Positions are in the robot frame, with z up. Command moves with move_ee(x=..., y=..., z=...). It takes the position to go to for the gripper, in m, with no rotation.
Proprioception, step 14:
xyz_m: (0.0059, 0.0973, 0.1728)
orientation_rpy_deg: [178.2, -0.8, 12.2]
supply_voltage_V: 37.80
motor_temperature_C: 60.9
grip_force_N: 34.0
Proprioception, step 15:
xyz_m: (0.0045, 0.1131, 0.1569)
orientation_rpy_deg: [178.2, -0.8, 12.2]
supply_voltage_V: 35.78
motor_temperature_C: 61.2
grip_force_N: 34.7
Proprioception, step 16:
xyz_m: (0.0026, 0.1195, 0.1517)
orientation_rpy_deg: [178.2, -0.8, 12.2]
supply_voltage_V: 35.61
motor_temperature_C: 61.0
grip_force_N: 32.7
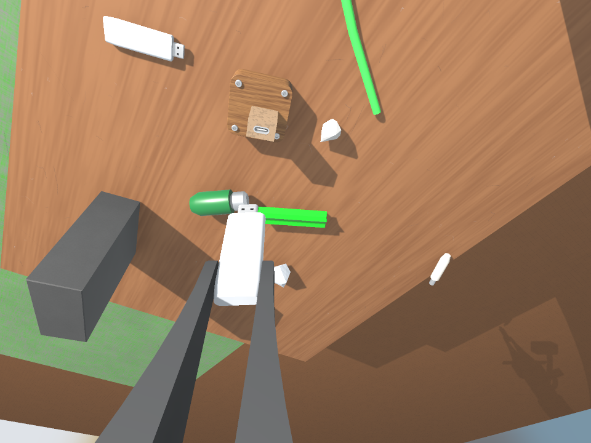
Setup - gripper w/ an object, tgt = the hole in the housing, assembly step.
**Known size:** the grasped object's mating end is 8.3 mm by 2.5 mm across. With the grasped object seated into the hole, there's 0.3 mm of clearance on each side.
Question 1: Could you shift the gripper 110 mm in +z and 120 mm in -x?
move_ee(x=-0.1174, y=0.1195, z=0.2617)
